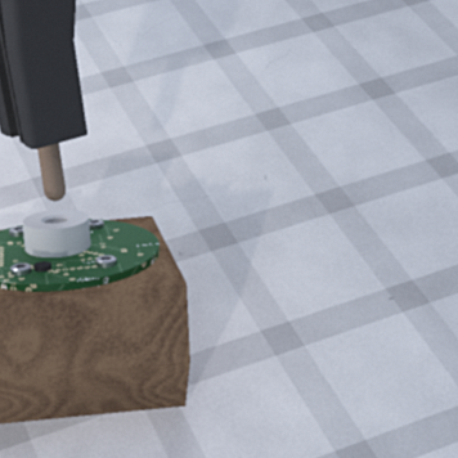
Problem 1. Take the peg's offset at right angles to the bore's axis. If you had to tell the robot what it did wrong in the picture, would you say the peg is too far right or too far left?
I'd say it's too far right.
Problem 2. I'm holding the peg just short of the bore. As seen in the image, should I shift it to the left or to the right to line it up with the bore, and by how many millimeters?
To the left, 0.7 mm
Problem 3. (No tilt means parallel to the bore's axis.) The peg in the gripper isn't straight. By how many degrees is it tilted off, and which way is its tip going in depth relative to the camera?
13°, tip toward the camera
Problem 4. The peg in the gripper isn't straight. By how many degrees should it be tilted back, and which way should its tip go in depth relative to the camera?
13°, tip away from the camera
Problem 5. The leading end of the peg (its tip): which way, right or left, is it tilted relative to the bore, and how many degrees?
Right, 4°
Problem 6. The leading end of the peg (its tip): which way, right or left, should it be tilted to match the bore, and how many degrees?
Left, 4°
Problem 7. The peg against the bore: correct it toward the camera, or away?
away
